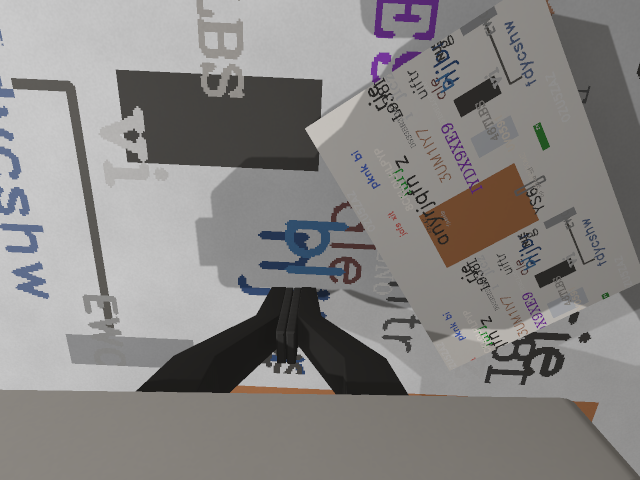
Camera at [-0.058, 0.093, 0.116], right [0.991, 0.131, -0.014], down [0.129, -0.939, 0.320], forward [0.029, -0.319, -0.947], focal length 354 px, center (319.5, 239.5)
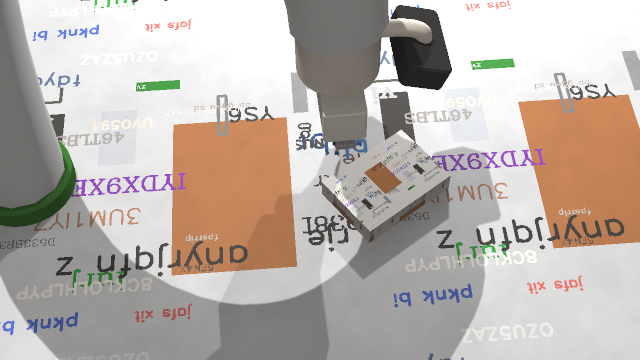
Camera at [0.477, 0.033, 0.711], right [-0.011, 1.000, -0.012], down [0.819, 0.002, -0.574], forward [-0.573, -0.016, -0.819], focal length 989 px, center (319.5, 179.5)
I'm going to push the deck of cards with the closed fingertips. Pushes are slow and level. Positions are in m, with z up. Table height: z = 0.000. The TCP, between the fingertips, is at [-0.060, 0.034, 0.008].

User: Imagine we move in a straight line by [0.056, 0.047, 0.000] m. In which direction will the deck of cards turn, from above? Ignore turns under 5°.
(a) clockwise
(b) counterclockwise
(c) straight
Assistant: c
